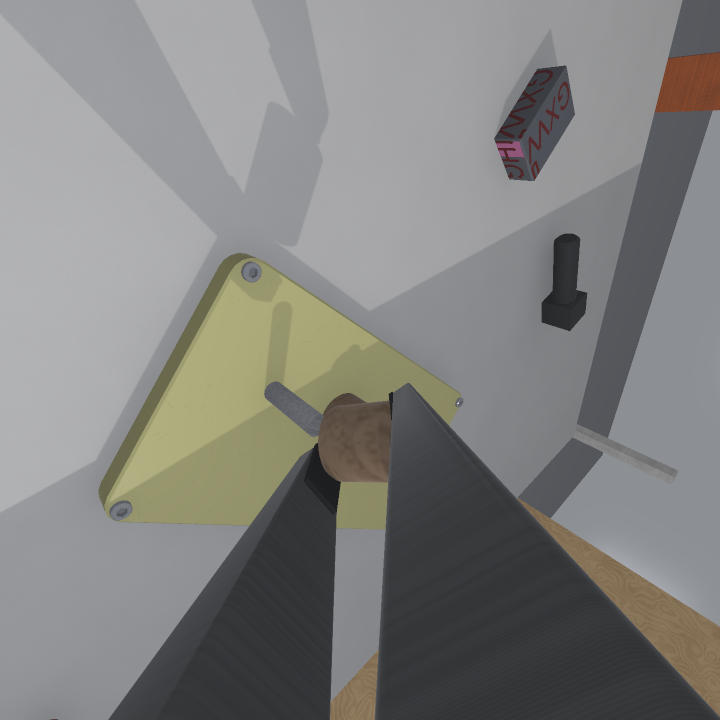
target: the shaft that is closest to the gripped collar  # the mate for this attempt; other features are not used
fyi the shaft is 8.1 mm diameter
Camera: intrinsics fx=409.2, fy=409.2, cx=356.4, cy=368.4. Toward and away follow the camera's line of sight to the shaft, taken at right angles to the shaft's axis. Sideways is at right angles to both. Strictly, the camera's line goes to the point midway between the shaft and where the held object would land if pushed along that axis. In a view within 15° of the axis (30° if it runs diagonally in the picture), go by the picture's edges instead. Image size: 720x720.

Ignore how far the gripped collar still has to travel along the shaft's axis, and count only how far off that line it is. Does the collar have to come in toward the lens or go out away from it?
out
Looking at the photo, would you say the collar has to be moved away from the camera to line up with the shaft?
Yes
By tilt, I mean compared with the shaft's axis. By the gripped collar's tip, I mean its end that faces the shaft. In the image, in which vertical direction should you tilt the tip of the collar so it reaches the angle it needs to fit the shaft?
Up
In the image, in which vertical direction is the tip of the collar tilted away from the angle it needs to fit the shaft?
Down
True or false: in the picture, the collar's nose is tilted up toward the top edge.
False
